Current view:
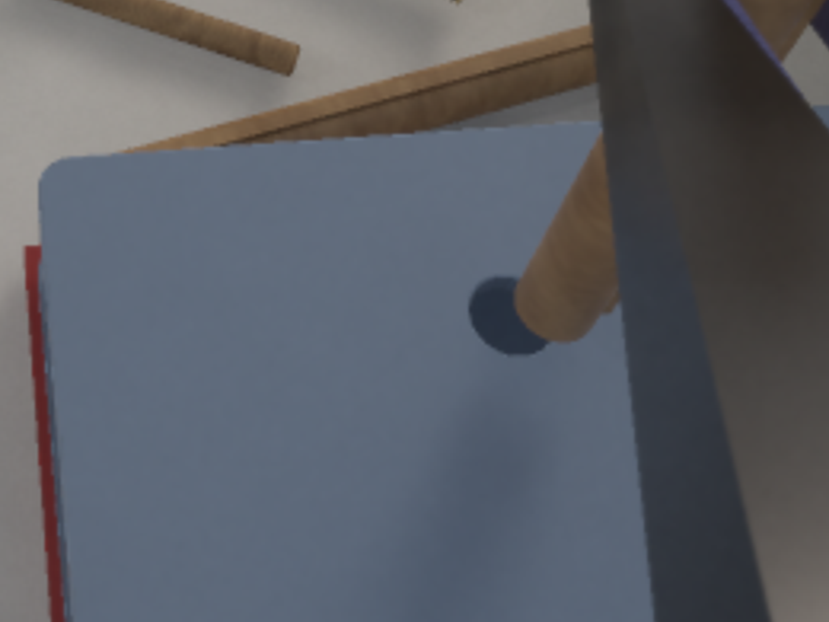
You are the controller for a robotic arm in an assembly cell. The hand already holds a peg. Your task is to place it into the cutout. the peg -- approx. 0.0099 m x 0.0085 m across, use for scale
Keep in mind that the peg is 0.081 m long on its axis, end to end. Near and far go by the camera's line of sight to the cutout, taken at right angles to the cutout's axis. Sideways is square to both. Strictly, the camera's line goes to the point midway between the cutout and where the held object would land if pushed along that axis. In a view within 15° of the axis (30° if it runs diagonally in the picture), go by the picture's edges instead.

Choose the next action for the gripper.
Roll the peg 4 degrees counterclockwise, as seen from its rear end. Shift the peg 3.1 mm left. Then push it straight in.

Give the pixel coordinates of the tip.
(555, 304)

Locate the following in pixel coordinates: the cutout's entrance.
(512, 315)

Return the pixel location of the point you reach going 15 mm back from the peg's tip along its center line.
(594, 239)

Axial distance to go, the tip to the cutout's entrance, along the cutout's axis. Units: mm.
7.1 mm

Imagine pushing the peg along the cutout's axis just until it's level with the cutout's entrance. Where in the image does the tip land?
(538, 331)
